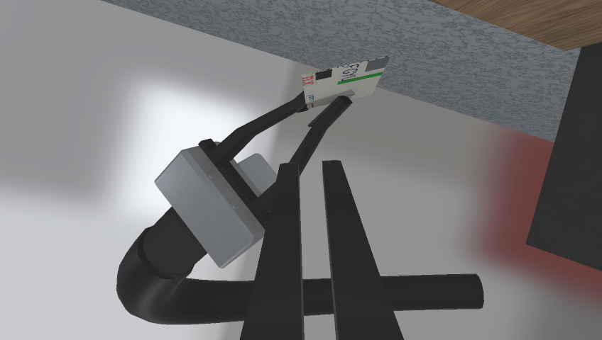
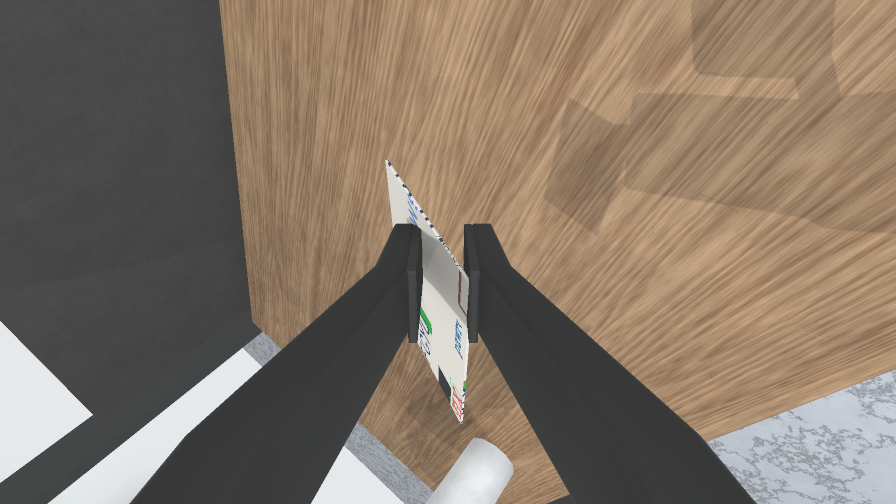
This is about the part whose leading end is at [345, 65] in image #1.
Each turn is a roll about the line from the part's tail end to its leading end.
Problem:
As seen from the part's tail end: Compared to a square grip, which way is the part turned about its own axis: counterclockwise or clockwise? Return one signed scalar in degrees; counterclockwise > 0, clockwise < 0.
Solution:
27

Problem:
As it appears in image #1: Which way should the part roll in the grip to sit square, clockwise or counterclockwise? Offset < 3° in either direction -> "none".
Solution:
Counterclockwise

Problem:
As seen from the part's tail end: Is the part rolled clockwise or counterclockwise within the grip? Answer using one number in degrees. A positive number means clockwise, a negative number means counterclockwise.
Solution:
-27

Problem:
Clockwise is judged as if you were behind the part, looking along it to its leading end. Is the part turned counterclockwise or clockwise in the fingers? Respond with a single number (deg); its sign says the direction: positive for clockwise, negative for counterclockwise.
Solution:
-27
